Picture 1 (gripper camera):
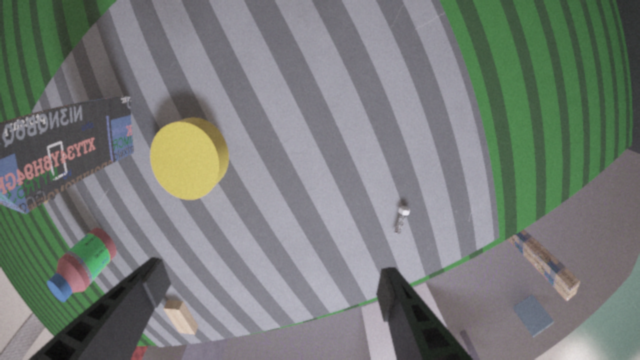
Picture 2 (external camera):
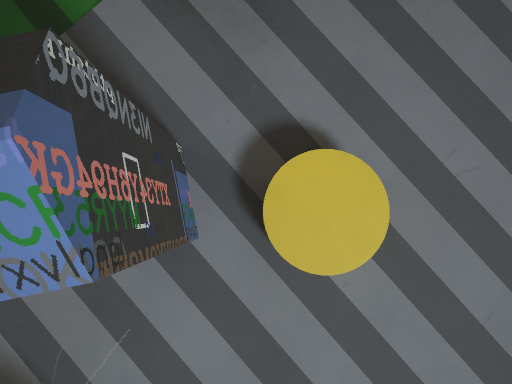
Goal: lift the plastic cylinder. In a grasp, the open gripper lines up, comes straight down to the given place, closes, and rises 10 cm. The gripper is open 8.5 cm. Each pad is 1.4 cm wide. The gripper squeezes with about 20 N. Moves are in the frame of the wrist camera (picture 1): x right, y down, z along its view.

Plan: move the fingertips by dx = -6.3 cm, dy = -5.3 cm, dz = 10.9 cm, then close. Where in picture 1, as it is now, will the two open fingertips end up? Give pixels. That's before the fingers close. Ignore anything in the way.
[174, 162] and [268, 161]

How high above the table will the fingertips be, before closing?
1.0 cm

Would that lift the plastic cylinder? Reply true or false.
false
